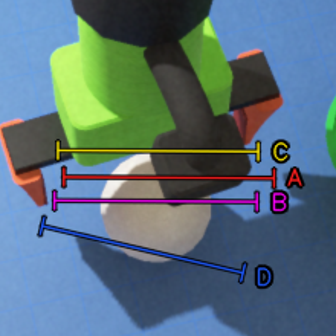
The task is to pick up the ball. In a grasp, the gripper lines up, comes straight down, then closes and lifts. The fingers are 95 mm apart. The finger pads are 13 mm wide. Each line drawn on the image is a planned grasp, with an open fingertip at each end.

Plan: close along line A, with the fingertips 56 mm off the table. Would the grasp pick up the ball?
No.
